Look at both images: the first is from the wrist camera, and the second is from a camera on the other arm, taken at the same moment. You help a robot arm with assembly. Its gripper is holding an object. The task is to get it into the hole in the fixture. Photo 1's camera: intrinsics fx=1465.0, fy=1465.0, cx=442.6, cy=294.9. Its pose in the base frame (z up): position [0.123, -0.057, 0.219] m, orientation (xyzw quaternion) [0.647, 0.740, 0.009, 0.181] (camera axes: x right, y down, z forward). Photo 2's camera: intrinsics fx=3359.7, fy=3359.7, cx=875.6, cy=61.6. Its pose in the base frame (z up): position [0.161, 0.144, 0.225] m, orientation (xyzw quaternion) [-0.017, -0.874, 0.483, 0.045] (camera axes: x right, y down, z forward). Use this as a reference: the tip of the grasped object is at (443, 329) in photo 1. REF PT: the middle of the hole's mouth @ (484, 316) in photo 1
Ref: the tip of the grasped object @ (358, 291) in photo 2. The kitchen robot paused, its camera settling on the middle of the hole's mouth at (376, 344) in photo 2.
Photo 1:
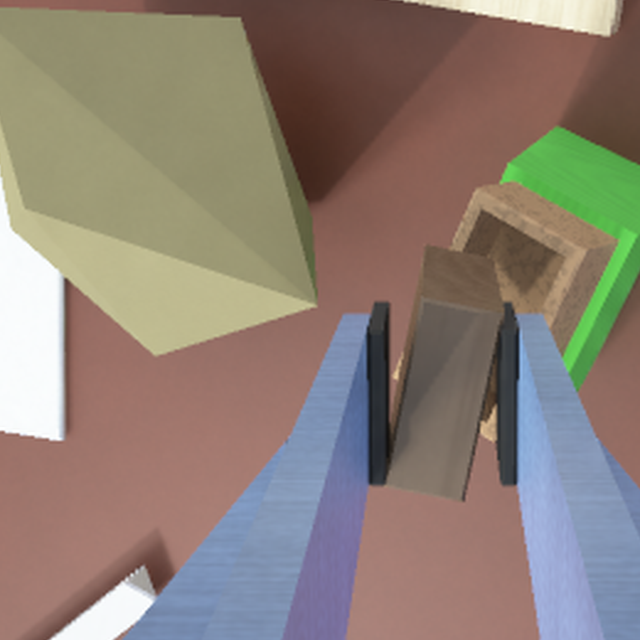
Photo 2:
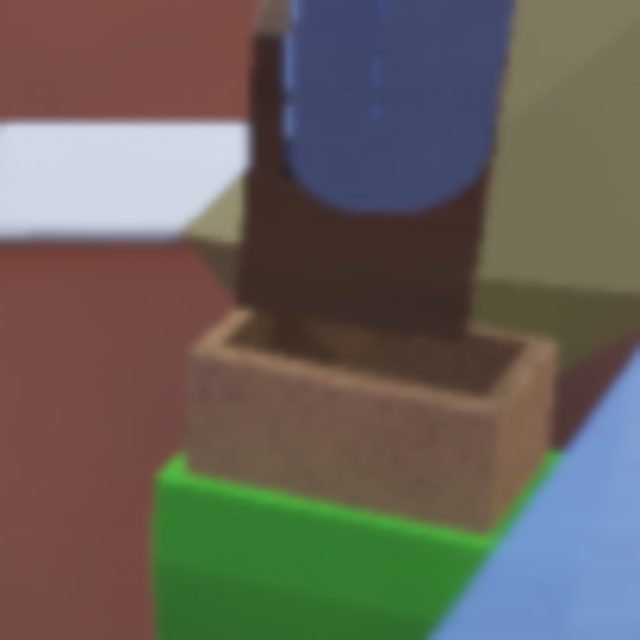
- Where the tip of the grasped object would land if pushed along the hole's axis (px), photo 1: (454, 325)
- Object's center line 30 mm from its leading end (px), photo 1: (443, 389)
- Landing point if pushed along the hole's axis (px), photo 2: (356, 324)
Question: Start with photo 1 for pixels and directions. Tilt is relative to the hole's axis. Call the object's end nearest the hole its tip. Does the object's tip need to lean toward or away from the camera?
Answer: It needs to lean toward the camera.
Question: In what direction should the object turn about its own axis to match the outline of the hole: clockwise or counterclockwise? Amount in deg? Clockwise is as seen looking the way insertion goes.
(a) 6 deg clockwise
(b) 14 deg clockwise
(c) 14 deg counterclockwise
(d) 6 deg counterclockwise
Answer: b
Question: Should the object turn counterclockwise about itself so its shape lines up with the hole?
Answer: No
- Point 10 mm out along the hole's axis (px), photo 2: (384, 237)
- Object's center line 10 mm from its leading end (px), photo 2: (366, 216)
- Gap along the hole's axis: 3.1 mm
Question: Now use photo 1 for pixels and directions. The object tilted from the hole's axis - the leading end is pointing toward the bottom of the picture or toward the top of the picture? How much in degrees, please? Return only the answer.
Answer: Up, 11 deg
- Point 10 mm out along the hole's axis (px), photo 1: (448, 329)
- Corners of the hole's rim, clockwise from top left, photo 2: (218, 345), (273, 292), (530, 343), (484, 399)
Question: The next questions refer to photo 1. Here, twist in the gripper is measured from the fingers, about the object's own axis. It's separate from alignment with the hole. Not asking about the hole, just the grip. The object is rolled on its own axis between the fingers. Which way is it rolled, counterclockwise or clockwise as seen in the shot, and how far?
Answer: Clockwise, 12°
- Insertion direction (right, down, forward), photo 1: [0.45, -0.14, 0.88]
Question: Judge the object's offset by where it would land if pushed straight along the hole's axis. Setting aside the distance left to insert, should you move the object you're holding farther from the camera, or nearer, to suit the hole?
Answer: Nearer
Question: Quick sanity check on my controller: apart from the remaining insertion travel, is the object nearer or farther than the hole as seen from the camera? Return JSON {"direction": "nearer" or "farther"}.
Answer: {"direction": "farther"}
